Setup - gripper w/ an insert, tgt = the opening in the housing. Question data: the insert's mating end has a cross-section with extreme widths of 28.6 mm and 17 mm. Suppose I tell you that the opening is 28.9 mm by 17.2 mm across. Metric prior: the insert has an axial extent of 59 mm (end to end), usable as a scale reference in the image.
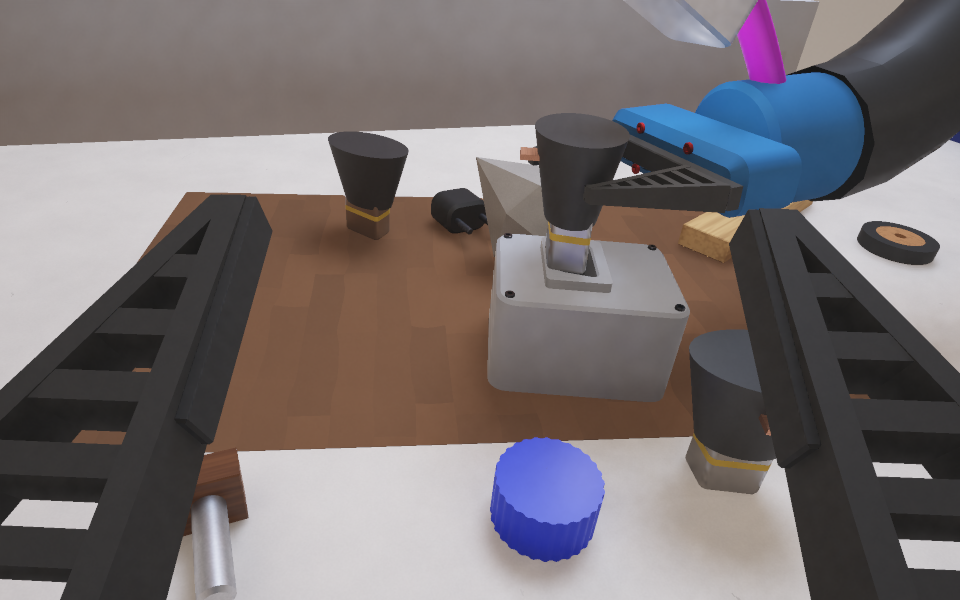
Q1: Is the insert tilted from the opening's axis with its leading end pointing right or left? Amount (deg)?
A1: 2° right
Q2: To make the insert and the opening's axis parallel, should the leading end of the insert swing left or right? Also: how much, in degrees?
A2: 2° left
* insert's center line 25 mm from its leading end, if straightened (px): (572, 208)
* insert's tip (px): (564, 259)
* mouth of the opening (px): (575, 259)
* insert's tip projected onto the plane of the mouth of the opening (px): (563, 262)
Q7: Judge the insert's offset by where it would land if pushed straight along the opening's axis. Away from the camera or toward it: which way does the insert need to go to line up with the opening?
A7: away
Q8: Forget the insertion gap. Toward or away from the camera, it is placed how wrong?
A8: Too much toward the camera
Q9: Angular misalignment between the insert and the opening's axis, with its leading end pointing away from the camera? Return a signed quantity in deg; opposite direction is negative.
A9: -3
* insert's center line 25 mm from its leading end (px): (571, 207)
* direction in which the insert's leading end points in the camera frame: [-0.05, 0.87, 0.49]
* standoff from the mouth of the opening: 1 mm
